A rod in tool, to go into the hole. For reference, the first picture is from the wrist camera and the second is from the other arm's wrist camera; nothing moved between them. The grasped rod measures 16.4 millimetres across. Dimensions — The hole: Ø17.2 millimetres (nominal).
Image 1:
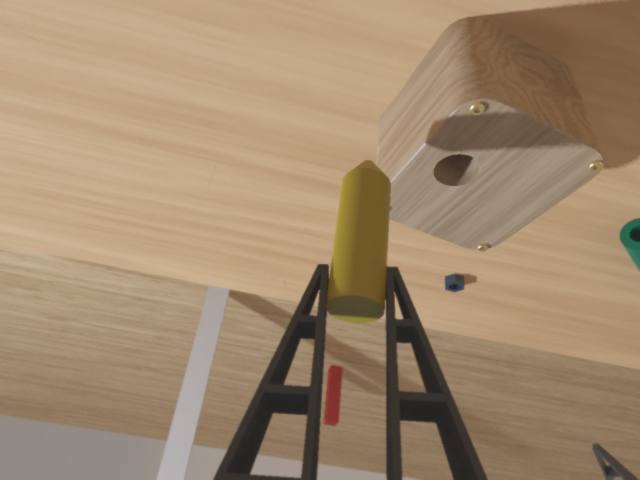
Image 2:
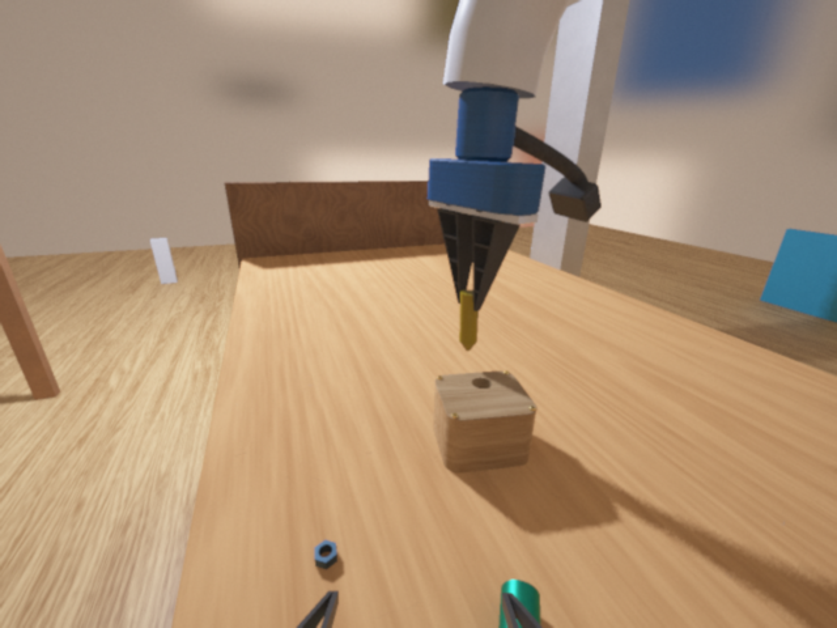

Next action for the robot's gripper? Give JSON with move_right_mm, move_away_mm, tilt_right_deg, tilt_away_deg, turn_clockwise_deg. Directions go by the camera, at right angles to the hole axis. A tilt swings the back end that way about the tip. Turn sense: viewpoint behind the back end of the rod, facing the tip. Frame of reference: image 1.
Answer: {"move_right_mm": 31.3, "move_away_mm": 18.5, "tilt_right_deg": 2, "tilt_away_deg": -1, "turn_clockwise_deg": 0}
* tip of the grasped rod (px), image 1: [368, 163]
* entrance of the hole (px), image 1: [456, 170]
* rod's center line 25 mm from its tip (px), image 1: [363, 220]
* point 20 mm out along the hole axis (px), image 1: [460, 211]
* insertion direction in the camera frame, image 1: [0.10, -0.80, 0.59]
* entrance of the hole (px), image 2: [481, 383]
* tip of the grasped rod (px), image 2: [467, 350]
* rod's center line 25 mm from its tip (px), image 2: [468, 325]
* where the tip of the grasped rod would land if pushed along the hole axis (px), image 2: [467, 362]
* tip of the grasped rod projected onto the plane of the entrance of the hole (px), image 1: [369, 139]

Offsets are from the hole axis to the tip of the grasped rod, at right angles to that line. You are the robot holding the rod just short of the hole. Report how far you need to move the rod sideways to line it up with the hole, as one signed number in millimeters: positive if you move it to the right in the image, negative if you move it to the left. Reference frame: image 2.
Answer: +14 mm

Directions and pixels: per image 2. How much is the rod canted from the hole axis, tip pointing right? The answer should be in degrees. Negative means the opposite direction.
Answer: 2

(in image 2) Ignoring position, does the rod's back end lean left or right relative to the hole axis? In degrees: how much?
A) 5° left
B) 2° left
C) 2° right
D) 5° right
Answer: B
